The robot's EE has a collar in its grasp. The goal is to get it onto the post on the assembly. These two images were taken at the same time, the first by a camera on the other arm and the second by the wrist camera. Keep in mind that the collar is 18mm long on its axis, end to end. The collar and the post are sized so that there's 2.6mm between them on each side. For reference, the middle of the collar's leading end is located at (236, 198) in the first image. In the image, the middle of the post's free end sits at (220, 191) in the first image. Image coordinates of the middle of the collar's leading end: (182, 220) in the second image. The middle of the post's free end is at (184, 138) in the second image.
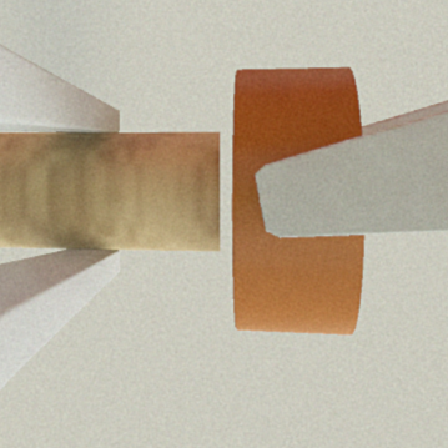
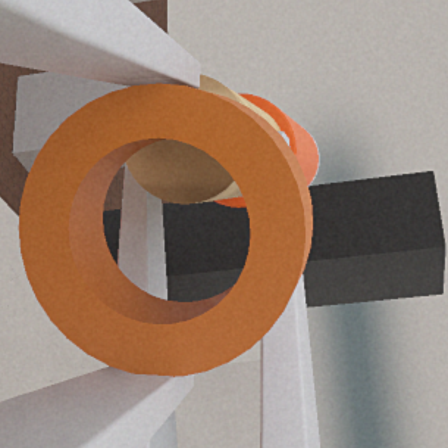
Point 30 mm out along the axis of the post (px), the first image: (388, 192)
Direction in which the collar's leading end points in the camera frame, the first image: [-0.98, 0.00, 0.19]
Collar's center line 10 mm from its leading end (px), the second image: (169, 226)
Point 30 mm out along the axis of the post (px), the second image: (141, 128)
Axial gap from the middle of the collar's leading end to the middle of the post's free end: 2.7 mm
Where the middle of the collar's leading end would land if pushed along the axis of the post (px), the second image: (185, 219)
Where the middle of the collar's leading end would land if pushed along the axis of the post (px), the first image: (220, 198)

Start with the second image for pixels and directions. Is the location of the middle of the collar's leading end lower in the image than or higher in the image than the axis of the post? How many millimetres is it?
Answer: 13.6 mm lower

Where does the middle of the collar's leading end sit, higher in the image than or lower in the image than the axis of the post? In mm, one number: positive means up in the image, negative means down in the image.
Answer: -13.6

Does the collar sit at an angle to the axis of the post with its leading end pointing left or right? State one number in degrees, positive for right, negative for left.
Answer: 0

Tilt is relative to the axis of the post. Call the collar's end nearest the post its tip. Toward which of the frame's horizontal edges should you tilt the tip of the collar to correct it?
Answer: Toward the bottom edge

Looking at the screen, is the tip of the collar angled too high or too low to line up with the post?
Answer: Too high

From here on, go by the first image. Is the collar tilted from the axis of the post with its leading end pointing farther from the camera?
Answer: Yes

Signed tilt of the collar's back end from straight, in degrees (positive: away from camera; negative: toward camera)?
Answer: -3°
